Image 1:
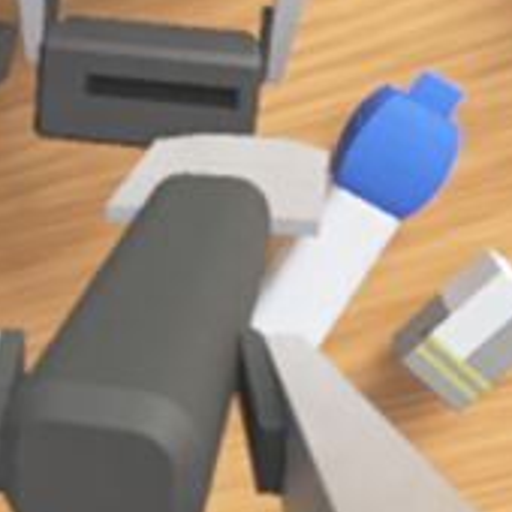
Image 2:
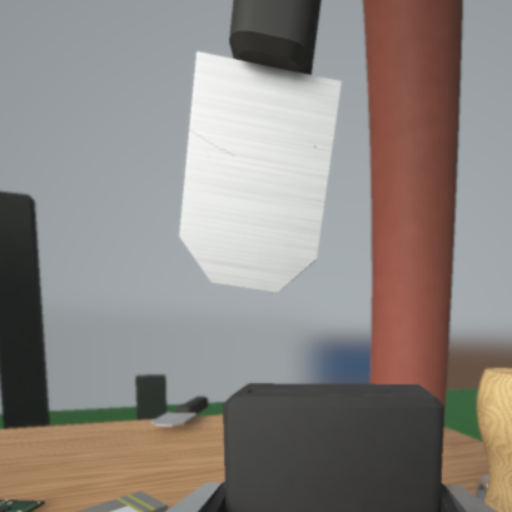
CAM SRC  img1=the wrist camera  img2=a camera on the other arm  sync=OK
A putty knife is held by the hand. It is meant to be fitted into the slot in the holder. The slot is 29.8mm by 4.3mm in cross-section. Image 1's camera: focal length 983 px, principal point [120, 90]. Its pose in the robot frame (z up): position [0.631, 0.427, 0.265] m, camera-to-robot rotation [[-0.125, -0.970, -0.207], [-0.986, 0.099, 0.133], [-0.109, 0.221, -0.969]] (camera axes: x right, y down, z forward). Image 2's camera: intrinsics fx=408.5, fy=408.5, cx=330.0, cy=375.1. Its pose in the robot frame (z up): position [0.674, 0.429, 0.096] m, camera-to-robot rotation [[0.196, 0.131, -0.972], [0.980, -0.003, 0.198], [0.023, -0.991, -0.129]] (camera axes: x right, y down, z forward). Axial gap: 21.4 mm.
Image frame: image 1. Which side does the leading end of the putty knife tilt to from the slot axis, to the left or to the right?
right
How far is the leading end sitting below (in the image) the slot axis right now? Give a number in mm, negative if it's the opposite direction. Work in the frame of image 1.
3.2
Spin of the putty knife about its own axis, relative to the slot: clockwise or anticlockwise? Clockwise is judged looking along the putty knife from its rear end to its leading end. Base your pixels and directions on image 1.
anticlockwise
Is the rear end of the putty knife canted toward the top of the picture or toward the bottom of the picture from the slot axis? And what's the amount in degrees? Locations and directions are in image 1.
1 degree up
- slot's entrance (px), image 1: [162, 91]
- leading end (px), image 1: [246, 140]
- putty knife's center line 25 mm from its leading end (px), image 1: [227, 182]
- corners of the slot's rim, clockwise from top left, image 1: [85, 73], [241, 88], [238, 110], [84, 95]
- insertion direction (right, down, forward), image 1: [0.09, -0.22, 0.97]
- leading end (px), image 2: [245, 287]
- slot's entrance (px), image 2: [319, 391]
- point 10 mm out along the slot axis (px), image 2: [319, 343]
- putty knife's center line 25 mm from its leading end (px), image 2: [259, 161]
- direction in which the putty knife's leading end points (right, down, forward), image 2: [-0.15, 0.98, 0.14]
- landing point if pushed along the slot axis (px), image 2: [247, 389]
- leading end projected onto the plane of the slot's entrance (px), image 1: [242, 109]
